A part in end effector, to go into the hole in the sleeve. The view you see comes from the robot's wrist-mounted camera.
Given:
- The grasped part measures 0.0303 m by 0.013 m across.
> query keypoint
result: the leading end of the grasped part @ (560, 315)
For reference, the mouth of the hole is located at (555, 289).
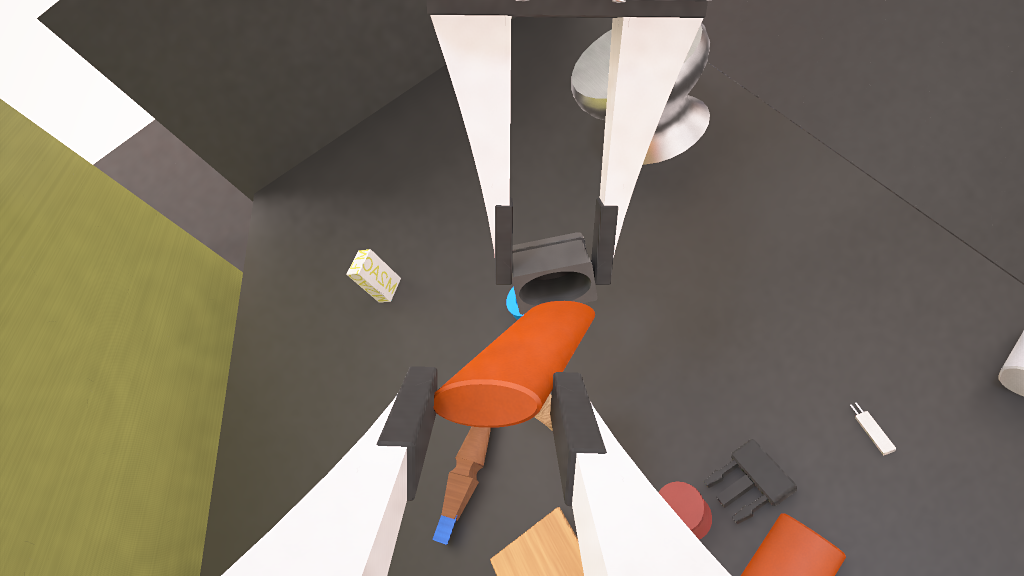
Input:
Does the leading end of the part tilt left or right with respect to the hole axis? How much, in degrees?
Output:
Right, 14°

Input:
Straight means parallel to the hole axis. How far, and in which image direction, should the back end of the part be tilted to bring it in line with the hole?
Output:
14° to the right

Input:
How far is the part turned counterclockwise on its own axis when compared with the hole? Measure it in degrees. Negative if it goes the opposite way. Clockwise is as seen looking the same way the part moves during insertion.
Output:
-3

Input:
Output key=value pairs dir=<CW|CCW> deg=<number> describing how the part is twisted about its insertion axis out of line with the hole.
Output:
dir=CW deg=3

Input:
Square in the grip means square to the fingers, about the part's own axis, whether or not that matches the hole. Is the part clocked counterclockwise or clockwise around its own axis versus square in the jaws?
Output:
Counterclockwise

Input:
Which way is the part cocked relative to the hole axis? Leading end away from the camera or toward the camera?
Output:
Away

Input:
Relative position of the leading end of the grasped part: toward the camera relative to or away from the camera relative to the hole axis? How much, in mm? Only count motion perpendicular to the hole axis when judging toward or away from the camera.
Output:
Away, 5 mm

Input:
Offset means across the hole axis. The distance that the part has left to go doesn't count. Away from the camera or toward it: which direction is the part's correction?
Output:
Toward the camera.

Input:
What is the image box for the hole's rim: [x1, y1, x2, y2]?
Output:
[519, 271, 591, 306]

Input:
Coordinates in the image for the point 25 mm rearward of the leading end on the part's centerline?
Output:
(547, 330)

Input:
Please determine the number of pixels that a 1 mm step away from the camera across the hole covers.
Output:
2.0

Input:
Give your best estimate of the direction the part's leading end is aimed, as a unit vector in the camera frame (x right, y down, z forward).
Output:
[0.28, -0.18, 0.94]

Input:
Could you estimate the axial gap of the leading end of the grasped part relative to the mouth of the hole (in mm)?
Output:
17 mm

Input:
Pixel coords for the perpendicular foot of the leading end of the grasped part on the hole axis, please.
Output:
(558, 304)

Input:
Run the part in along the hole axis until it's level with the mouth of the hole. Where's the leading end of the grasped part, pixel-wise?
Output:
(556, 299)
